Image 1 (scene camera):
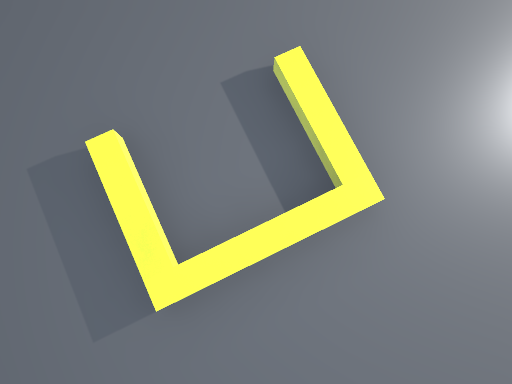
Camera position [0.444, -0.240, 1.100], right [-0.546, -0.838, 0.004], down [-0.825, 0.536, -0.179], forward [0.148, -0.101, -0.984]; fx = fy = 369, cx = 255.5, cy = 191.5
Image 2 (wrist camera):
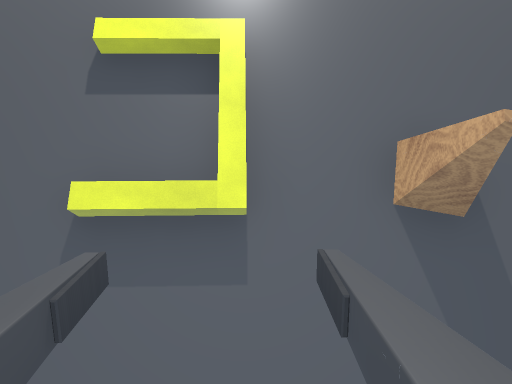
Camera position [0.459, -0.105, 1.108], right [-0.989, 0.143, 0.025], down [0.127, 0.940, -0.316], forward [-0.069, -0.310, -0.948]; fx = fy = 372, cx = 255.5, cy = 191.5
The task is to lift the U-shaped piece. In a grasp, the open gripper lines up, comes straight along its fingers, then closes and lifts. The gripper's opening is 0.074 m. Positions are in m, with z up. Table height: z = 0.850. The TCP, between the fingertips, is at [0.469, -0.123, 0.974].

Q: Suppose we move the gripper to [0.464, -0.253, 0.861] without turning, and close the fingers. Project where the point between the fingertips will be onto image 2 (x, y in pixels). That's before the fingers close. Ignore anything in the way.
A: [213, 112]

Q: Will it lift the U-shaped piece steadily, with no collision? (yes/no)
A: yes
